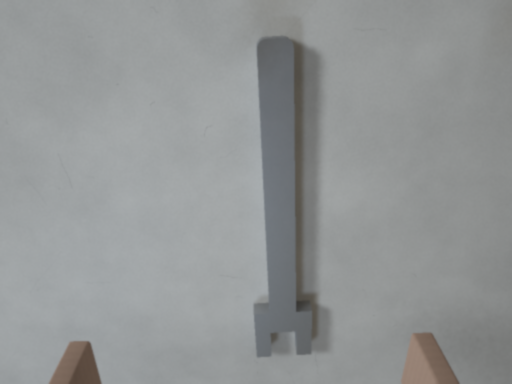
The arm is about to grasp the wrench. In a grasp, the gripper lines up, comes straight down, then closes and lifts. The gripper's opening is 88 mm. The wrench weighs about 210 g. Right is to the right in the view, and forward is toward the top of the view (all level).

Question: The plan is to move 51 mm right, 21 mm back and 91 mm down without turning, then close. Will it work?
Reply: No.

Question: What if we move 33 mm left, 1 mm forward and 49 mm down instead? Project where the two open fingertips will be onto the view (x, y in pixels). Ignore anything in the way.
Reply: [54, 262] and [278, 257]

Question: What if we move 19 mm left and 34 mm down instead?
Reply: [76, 287] and [319, 282]

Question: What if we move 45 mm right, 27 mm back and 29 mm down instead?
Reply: [254, 348] and [482, 342]
